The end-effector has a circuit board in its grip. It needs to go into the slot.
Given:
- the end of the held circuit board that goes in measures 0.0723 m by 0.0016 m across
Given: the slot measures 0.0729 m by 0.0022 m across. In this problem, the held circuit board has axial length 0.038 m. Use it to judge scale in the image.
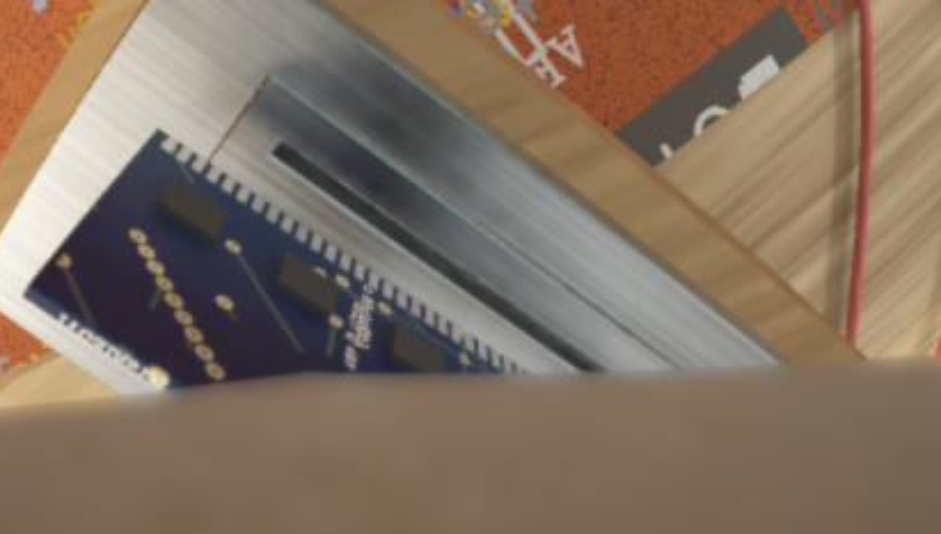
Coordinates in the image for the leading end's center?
[411, 302]

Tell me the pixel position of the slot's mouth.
[504, 310]

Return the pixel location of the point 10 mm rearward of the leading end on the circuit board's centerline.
[409, 347]

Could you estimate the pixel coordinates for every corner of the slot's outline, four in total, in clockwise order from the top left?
[286, 145], [691, 431], [681, 441], [276, 159]

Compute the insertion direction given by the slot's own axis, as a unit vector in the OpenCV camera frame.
[-0.04, -0.28, 0.96]

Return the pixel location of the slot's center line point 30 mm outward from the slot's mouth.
[545, 431]

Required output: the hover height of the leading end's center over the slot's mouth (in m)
0.008

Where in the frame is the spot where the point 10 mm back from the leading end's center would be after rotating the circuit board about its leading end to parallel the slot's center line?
[415, 339]

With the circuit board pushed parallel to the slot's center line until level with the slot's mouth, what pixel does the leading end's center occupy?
[408, 276]

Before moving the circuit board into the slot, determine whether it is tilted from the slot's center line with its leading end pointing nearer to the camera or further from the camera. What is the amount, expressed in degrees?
5° nearer

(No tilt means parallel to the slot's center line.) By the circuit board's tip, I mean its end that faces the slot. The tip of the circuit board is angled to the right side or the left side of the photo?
It is angled to the right side.

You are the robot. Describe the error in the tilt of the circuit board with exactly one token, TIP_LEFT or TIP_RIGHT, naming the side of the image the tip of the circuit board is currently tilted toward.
TIP_RIGHT

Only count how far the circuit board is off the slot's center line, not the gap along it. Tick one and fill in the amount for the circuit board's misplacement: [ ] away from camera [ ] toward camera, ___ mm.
Toward camera, 8 mm

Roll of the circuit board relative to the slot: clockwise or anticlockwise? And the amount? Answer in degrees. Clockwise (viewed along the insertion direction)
1° anticlockwise
